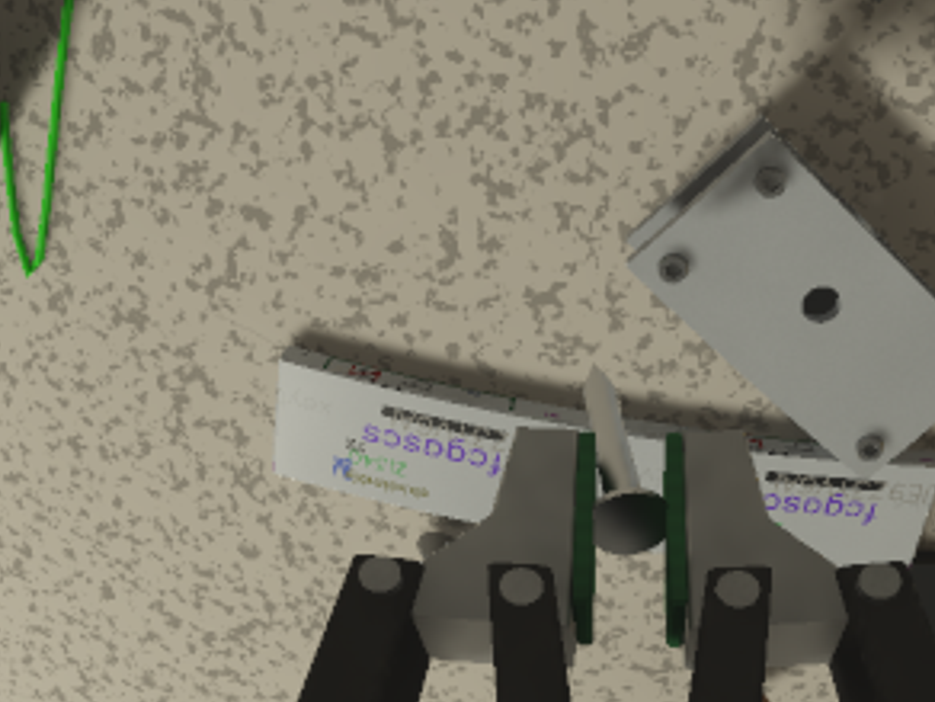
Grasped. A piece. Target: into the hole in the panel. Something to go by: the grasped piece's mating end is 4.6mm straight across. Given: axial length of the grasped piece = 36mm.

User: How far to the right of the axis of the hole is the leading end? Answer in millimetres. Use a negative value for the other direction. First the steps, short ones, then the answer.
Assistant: Leading end at [593, 365], hole at [821, 304]
Gap along the axis ≈ 21.7 mm
Pushed straight in, it lands at [598, 307]
Its miss has a component of 220.7 px left
Scale that way ≈ 6.09 px/mm
Offset = 220.7 / 6.09 = 36.2 mm
=> -36.2
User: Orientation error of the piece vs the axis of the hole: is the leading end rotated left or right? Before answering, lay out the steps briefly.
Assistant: Leading end at [593, 365]
30 mm back along its center line: [622, 492]
If it were straight, that would be at [584, 474]
The difference has a component of 32.3 px right
At about 8.35 px/mm, that's 32.3 / 8.35 = 3.9 mm
Its back end leans asin(3.9 / 30) = 7° that way, so its leading end points left
=> Left
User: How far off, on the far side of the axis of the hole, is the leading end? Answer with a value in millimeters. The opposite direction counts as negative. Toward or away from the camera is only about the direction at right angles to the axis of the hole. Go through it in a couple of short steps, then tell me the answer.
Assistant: Leading end at [593, 365], hole at [821, 304]
Gap along the axis ≈ 21.7 mm
Pushed straight in, it lands at [598, 307]
Its miss has a component of 34.6 px to the near side
Scale that way ≈ 5.41 px/mm
Offset = 34.6 / 5.41 = 6.4 mm
=> -6.4
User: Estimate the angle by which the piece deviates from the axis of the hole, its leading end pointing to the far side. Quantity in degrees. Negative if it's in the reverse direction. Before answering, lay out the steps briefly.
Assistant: Leading end at [593, 365]
30 mm back along its center line: [622, 492]
If it were straight, that would be at [584, 474]
The difference has a component of 24.5 px to the far side
At about 6.77 px/mm, that's 24.5 / 6.77 = 3.6 mm
Its back end leans asin(3.6 / 30) = 7° that way, so its leading end points to the near side
=> -7
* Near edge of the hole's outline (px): [819, 286]
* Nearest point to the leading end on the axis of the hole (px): [846, 361]
